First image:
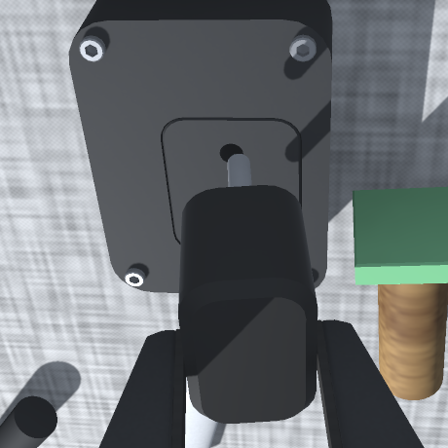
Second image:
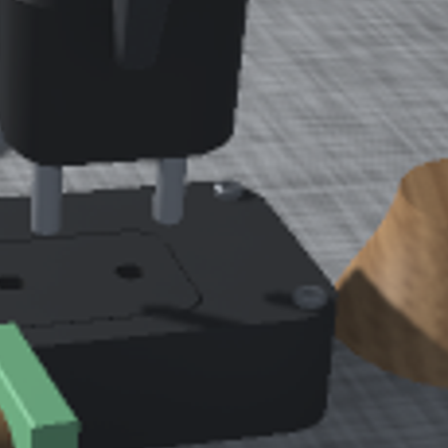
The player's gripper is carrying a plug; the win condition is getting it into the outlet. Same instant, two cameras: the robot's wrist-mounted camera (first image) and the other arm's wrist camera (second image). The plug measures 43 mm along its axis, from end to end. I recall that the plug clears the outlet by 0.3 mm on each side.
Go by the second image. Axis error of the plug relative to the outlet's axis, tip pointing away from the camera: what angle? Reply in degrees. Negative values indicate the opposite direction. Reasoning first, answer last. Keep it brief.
If it were straight, the plug would be seen about 65° from end-on
It's seen about 58° from end-on
Its tail end leans 65 - 58 = 7° nearer to the camera, so its tip points further from the camera
=> 7
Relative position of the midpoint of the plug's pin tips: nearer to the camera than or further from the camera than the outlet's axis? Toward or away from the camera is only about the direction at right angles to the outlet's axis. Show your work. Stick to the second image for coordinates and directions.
The second image: tip at (106, 224), outlet at (70, 277)
The first image: tip at (241, 200), outlet at (234, 190)
Let g be the gap along the axis, d the offset away from the second image's camera, and s the offset to the right in the second image
s ≈ 5.4 mm
In the second image it looks 8.1 mm out along the axis: 0.89 g + 0.45 d = 8.1
In the first image it looks 1.7 mm across the axis (right is positive): -1.0 d + 0.07 s = 1.7
Solving: g = 9.8 mm, d = -1.3 mm
=> nearer
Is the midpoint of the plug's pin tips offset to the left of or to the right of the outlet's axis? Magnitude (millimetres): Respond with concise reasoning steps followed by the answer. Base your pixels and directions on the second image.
Tip at (106, 224), outlet at (70, 277)
Gap along the axis ≈ 9.8 mm
Pushed straight in, it lands at (105, 282)
Its miss has a component of 35.0 px to the right
Scale that way ≈ 6.52 px/mm
Offset = 35.0 / 6.52 = 5.4 mm
=> right, 5.4 mm
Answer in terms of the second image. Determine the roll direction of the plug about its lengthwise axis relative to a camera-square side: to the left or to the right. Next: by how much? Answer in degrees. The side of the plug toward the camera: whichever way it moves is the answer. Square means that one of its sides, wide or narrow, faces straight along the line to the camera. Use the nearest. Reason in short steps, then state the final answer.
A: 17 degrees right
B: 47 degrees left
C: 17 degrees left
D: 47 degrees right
Across its tip, its midline runs from (31, 230) to (180, 218)
Square to the camera, that would run from (29, 218) to (183, 230)
So it's rolled about 17° to the right
=> A
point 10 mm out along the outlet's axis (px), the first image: (229, 219)
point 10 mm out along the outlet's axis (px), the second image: (71, 218)
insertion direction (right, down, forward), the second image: [-0.06, 0.81, 0.58]
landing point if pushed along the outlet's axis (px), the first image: (245, 172)
